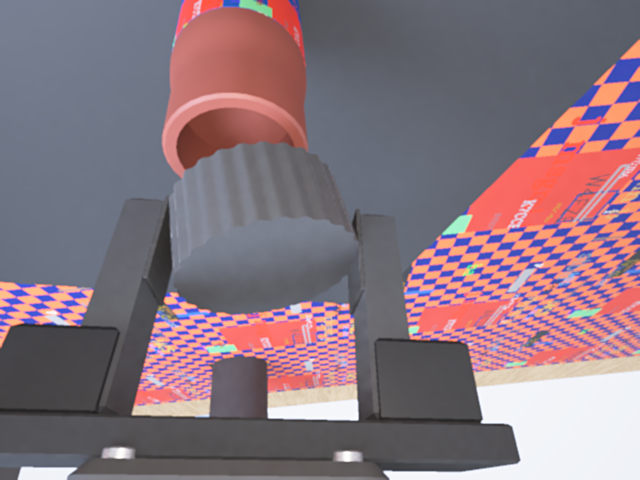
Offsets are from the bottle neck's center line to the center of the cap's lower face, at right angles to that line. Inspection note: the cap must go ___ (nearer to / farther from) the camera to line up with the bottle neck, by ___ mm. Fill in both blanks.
Nearer to, 5.7 mm
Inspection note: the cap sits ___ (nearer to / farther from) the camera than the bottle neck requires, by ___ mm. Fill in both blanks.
Farther from, 5.7 mm
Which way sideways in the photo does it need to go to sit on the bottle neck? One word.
left
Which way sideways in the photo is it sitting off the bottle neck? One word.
right
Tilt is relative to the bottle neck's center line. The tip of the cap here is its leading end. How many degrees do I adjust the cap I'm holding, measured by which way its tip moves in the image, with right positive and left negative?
10°
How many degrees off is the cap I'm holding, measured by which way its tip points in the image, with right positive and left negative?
-10°
